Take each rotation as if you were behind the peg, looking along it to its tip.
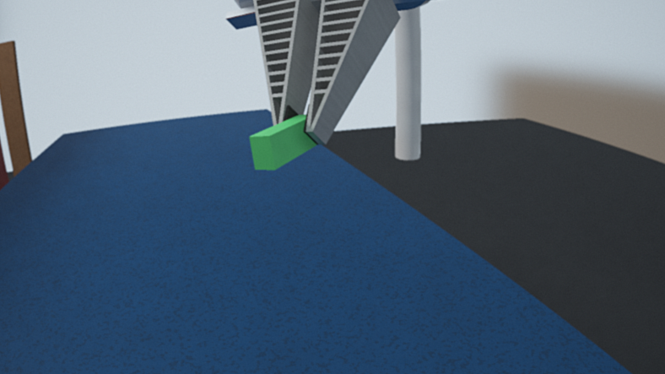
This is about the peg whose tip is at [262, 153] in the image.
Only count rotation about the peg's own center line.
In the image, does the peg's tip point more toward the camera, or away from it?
toward
